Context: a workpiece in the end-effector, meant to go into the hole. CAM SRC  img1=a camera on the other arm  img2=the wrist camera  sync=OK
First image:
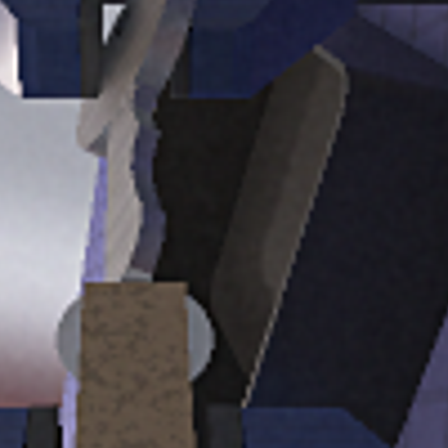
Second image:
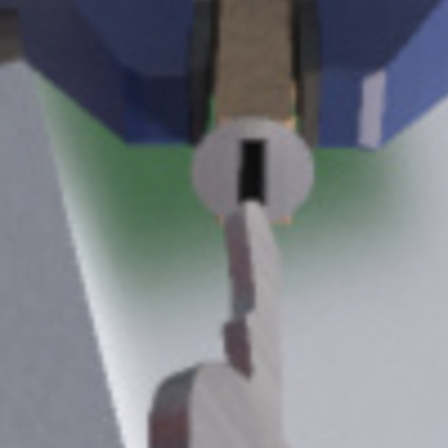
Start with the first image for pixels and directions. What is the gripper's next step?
Roll the workpiece 28° clockwise, as seen from its tail end. Then slide it straight in.
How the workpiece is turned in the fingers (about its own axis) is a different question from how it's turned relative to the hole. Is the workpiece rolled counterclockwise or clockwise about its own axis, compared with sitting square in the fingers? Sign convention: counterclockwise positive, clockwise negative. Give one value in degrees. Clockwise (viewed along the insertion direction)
+28
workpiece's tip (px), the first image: (134, 280)
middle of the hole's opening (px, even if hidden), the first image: (134, 341)
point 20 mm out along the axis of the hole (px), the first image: (134, 215)
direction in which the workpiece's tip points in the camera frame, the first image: [0.00, 0.60, -0.80]
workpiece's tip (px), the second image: (252, 215)
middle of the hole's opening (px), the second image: (252, 173)
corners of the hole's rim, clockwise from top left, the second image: (238, 138), (267, 139), (266, 206), (238, 205)
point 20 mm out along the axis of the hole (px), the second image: (251, 271)
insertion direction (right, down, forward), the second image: [0.00, -0.62, 0.78]
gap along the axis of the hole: 9.2 mm
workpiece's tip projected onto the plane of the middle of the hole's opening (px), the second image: (252, 173)
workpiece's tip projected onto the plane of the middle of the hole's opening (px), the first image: (134, 342)
